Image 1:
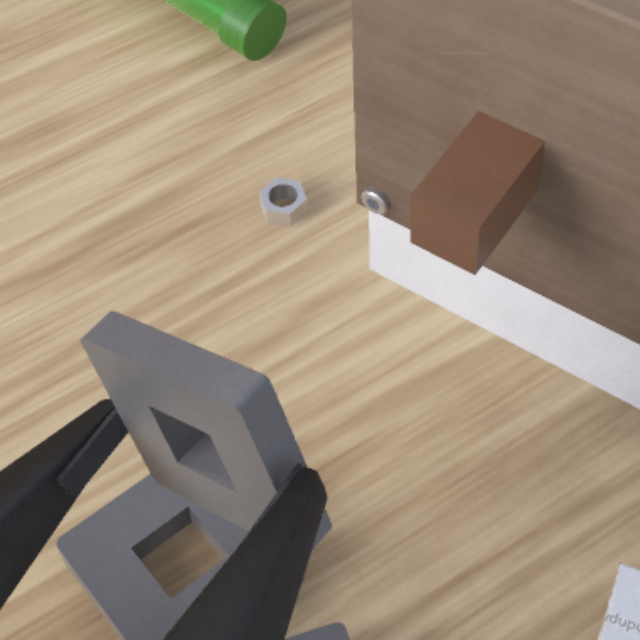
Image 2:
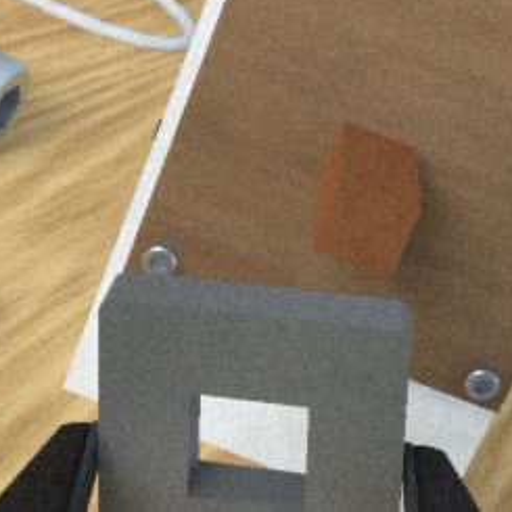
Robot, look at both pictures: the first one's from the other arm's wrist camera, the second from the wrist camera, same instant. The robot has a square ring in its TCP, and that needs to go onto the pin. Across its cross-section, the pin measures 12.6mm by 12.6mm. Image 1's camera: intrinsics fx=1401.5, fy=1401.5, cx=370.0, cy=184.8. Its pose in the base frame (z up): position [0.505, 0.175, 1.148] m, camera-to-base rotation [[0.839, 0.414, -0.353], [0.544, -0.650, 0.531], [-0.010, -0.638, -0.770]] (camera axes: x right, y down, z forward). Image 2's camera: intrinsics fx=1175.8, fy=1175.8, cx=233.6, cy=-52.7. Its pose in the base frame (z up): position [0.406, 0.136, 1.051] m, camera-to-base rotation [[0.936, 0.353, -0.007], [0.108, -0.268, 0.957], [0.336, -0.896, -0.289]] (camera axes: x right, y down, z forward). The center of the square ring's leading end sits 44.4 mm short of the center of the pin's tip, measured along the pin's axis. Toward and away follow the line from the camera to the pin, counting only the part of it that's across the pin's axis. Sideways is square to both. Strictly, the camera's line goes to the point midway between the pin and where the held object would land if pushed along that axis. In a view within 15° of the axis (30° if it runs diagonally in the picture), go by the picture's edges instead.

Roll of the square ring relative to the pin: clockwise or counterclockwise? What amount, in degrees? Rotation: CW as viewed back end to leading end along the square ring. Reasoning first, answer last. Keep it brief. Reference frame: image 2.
Across its leading end, its midline runs from [113, 400] to [403, 435]
Matched to the pin, that would run from [120, 359] to [393, 476]
So it's rolled about 19° counterclockwise
Final answer: Counterclockwise, 19°
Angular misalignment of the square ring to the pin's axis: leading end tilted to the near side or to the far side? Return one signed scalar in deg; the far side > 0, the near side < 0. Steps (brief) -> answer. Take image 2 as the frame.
If it were straight, the square ring would be seen about 38° from end-on
It's seen about 35° from end-on
Its back end leans 38 - 35 = 3° to the near side, so its leading end points to the far side
Final answer: 3
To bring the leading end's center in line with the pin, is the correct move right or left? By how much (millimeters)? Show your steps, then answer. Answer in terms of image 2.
Leading end at [255, 417], pin at [366, 230]
Gap along the axis ≈ 44.4 mm
Pushed straight on, it lands at [282, 226]
Its miss has a component of 83.9 px left
Scale that way ≈ 6.66 px/mm
Offset = 83.9 / 6.66 = 12.6 mm
Final answer: Right, 12.6 mm
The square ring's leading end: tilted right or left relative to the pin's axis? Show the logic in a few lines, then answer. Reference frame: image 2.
Leading end at [255, 417]
10 mm back along its center line: [242, 473]
If it were straight, that would be at [247, 478]
The difference has a component of 5.0 px left
At about 9.34 px/mm, that's 5.0 / 9.34 = 0.5 mm
Its back end leans asin(0.5 / 10) = 3° that way, so its leading end points right
Final answer: Right
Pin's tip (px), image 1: [443, 235]
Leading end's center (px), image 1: [221, 418]
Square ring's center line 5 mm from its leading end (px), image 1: [199, 441]
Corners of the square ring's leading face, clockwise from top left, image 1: [107, 306], [269, 375], [336, 530], [182, 453]
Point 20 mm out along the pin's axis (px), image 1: [376, 322]
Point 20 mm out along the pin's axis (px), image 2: [366, 304]
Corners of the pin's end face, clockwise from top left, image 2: [342, 180], [421, 210], [389, 279], [312, 249]
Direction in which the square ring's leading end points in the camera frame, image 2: [0.16, -0.22, 0.96]
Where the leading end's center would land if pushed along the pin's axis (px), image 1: [381, 221]
